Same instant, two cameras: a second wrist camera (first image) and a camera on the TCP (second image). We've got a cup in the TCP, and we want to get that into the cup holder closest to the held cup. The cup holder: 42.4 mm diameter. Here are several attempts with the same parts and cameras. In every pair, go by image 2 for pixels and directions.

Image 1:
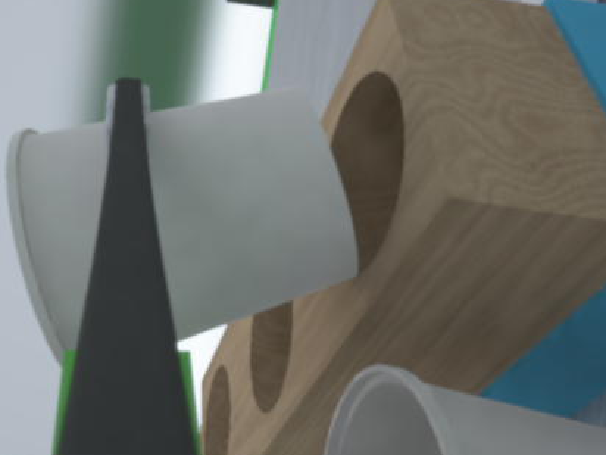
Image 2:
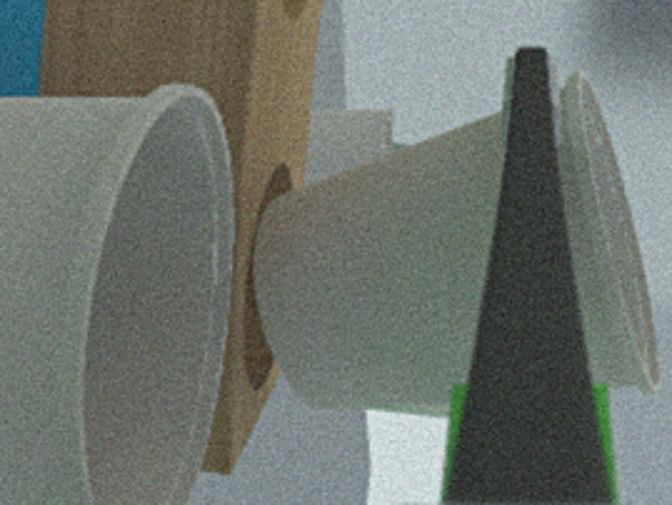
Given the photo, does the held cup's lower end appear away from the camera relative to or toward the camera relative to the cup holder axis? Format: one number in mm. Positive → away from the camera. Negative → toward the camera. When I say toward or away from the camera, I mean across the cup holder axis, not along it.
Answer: -4.4
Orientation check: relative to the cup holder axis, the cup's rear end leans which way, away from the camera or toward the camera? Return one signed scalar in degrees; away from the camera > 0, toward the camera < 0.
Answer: -19
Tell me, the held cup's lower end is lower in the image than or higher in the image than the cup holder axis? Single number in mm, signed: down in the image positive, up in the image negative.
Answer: 3.5
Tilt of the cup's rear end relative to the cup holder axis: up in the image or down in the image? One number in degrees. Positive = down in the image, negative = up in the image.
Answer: -17
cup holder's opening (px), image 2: [270, 276]
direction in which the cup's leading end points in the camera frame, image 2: [-0.95, 0.25, 0.18]

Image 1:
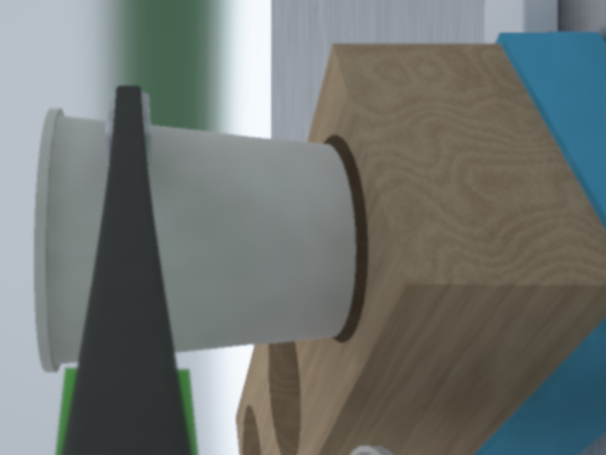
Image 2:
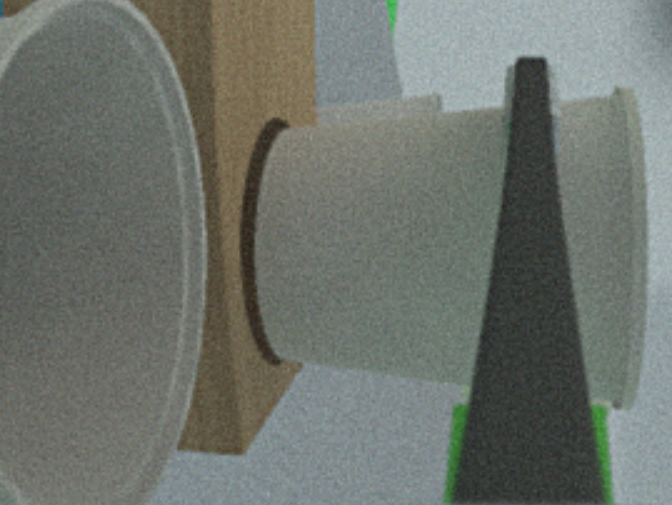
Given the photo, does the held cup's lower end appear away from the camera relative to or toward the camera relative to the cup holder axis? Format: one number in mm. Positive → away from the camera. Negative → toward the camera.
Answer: -0.6
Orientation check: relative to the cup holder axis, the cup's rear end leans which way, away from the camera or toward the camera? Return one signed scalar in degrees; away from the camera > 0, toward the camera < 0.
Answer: 0
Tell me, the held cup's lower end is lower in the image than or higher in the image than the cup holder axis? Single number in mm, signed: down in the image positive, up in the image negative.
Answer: 0.4
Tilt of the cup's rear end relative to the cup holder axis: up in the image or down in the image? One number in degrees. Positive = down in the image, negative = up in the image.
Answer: 0
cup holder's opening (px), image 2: [279, 241]
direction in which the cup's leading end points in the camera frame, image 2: [-1.00, 0.00, 0.01]

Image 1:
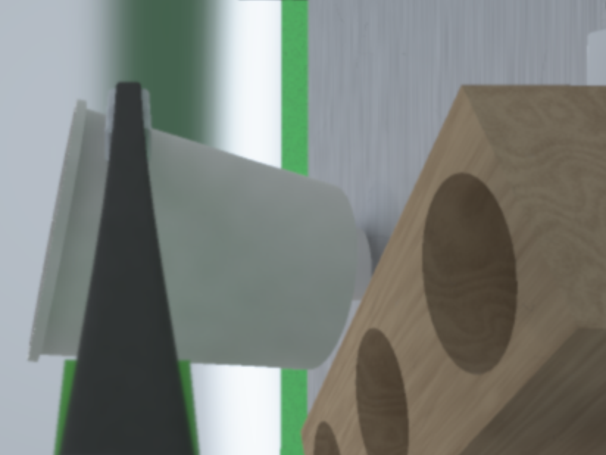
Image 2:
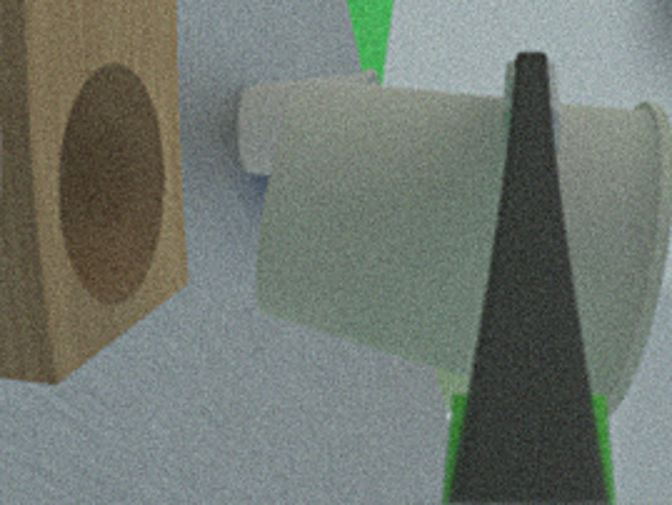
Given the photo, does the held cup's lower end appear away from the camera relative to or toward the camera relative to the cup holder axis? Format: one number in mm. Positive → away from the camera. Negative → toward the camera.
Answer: -1.7
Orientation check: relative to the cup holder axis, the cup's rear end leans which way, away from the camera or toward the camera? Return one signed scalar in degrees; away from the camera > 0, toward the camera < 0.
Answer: 6
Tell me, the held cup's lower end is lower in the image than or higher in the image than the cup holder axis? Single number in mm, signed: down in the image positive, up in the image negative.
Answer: 1.5
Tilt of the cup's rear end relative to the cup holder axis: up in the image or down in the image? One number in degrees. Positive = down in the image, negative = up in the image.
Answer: 11
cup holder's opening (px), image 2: [117, 184]
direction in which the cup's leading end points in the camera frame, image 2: [-0.98, -0.19, -0.08]

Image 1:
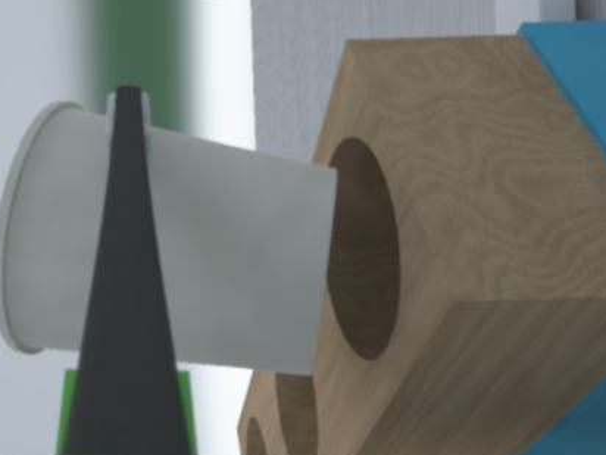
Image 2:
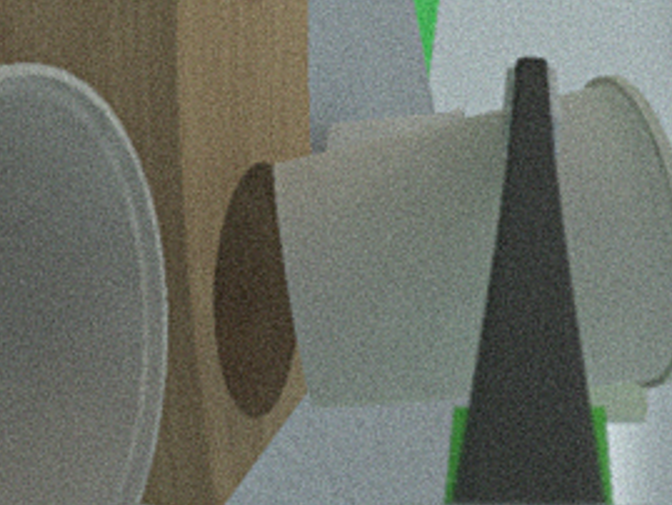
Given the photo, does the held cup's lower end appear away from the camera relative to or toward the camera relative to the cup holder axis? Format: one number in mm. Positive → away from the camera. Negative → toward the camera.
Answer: -4.4
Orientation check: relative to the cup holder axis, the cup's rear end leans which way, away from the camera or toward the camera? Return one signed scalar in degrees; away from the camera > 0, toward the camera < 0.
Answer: 16
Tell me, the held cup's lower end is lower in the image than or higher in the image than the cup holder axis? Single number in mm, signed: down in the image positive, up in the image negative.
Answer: -0.8
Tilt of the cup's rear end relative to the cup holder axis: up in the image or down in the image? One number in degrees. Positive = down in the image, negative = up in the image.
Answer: -11
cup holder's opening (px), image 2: [263, 290]
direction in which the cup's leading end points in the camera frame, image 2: [-0.96, 0.14, -0.24]

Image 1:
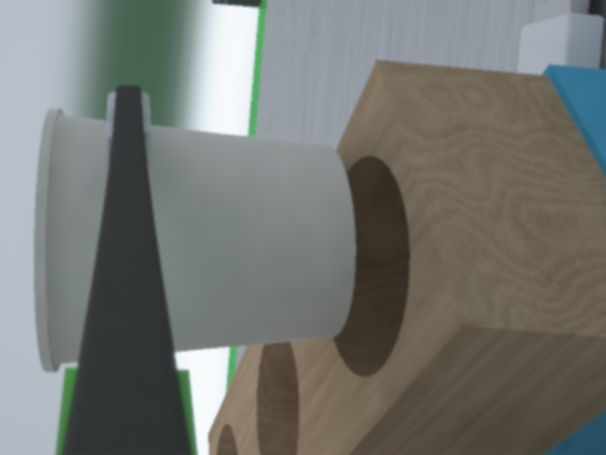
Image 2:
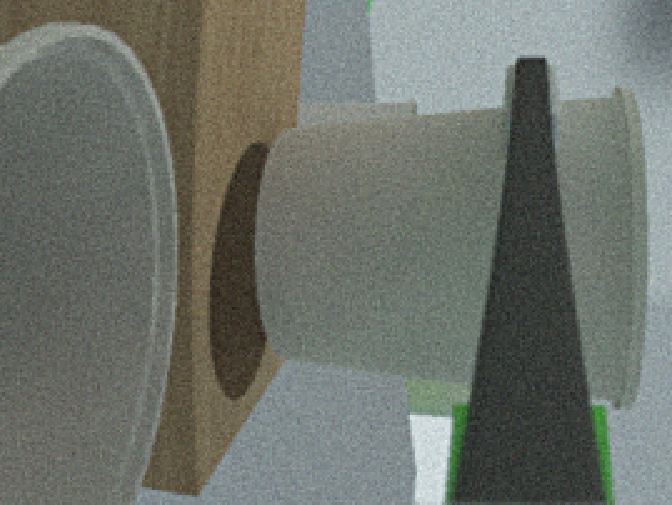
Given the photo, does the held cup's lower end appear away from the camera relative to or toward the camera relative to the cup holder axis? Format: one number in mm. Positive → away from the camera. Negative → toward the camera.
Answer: 6.5
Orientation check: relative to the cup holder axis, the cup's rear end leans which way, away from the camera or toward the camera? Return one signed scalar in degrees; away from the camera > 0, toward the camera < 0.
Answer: -3
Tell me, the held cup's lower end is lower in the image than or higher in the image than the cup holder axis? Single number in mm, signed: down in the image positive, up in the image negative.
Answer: -5.2
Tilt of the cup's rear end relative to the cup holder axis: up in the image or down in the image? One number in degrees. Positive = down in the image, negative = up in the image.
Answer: -4
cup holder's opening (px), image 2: [249, 271]
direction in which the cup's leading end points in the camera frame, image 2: [-1.00, 0.00, 0.01]

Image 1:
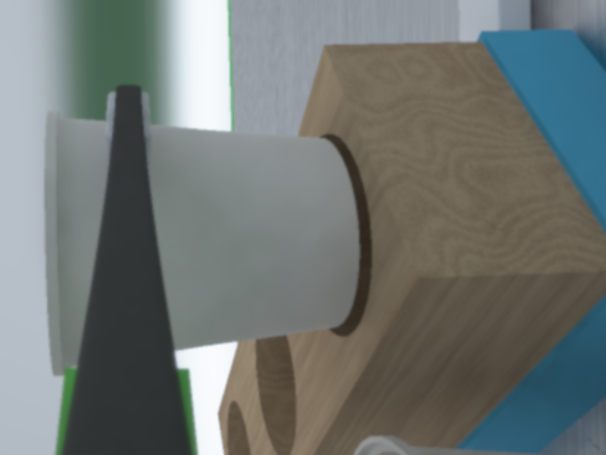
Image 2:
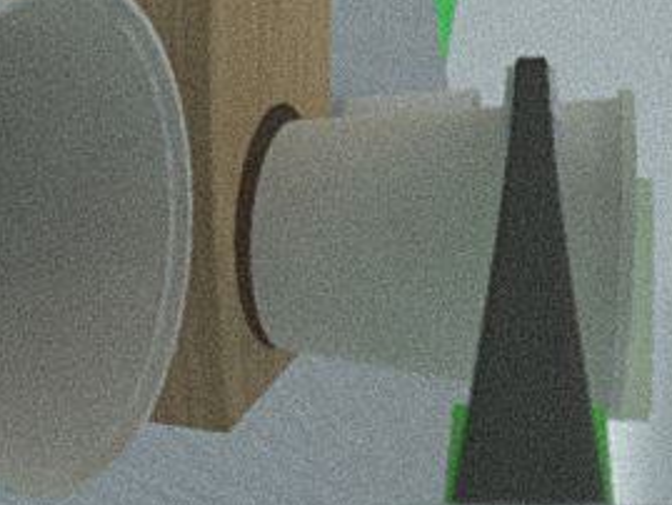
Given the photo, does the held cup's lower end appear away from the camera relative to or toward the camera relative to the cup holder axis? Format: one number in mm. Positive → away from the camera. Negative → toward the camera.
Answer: 0.0
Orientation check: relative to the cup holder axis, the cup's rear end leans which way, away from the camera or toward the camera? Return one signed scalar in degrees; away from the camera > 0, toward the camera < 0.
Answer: 0
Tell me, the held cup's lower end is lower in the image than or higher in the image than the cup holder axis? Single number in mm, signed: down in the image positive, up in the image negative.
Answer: 1.4
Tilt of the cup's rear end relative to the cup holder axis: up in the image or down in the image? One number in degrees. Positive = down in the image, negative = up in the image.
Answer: 0
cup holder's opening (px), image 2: [280, 225]
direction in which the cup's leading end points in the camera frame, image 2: [-1.00, -0.04, 0.08]
